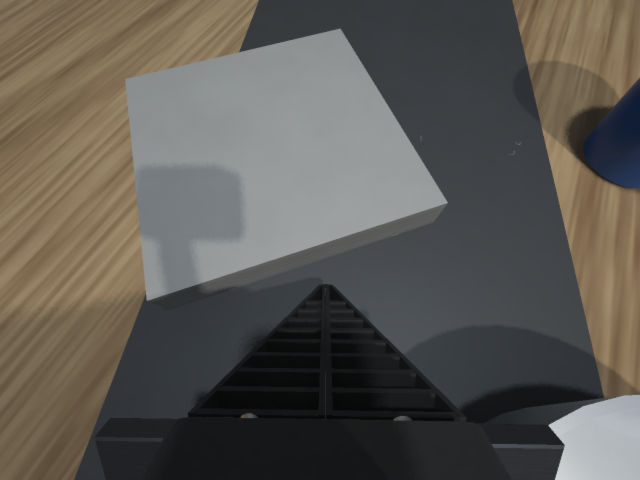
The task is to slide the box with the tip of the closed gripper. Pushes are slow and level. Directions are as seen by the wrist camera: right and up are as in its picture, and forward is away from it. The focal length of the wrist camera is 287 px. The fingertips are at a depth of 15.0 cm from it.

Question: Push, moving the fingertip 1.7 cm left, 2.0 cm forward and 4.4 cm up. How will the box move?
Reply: It slides along with almost no turn.

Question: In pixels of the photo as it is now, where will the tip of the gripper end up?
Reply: (297, 215)

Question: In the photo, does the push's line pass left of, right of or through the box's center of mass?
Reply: Through it

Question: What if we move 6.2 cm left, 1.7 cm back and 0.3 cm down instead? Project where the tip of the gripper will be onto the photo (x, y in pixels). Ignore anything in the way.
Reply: (194, 308)

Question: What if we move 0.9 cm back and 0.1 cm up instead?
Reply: (326, 296)
